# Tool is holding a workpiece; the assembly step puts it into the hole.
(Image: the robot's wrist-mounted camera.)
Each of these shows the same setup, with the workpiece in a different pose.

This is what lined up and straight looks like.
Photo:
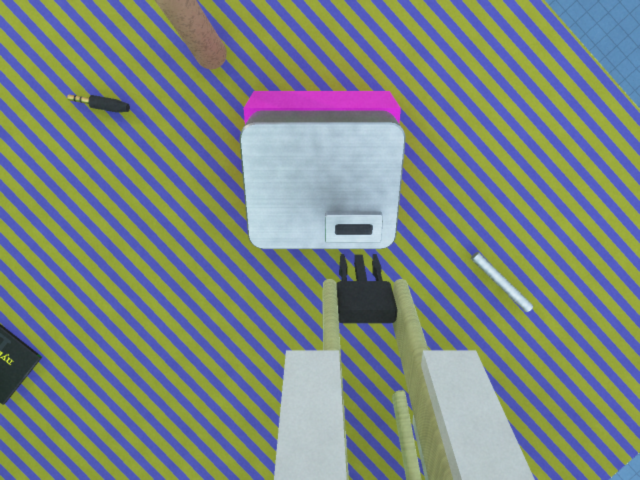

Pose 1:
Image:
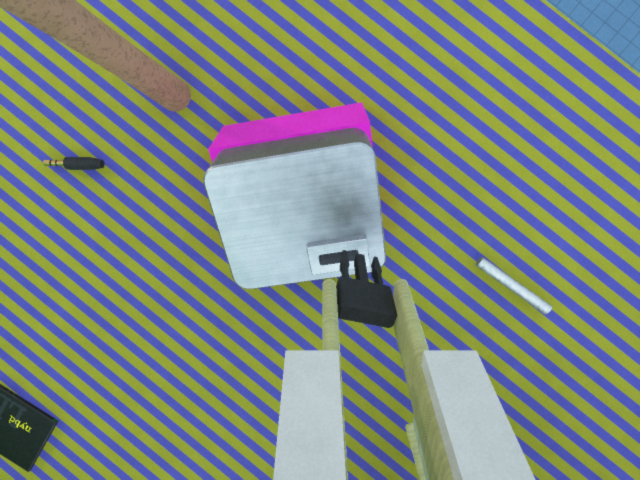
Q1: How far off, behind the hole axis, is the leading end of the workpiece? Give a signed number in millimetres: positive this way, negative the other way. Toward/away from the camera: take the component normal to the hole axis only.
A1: -5.5
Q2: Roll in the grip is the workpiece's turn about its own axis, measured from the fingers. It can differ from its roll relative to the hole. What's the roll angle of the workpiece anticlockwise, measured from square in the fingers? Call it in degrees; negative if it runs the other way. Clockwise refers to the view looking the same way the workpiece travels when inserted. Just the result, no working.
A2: -13.2
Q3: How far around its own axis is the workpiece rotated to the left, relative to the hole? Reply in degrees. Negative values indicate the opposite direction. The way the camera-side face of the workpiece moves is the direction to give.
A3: -22.7
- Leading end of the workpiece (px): [358, 257]
